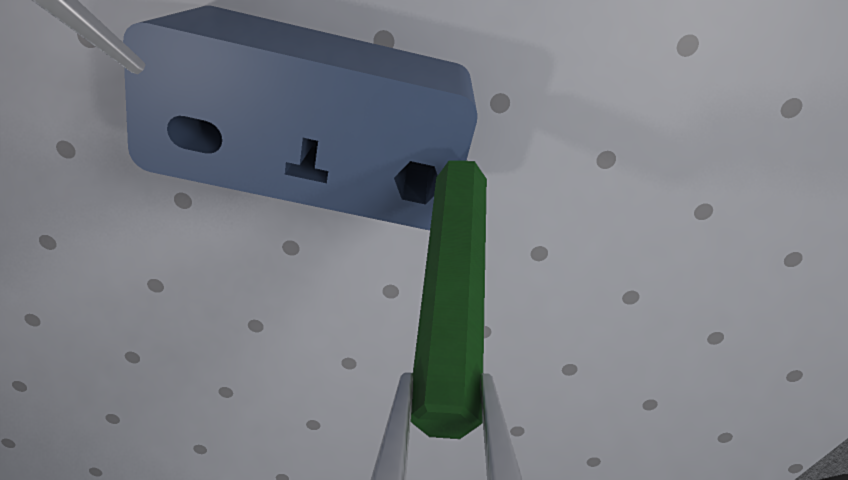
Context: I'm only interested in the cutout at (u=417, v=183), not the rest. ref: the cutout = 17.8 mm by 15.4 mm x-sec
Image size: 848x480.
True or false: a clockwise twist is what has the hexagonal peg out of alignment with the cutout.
False
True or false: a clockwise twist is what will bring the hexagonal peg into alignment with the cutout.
True
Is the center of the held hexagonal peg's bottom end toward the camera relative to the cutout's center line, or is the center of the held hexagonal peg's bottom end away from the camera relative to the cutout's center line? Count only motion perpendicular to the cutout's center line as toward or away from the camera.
Toward
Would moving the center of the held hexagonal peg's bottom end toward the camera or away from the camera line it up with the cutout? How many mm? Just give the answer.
6.8 mm away
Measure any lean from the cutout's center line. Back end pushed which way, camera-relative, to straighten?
Toward the camera.
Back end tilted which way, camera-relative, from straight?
Away from the camera.
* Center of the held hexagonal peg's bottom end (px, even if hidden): [461, 176]
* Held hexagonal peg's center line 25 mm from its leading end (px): [458, 226]
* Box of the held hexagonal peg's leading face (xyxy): [441, 161, 481, 190]
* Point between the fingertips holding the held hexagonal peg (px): [446, 379]
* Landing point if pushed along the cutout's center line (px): [461, 166]
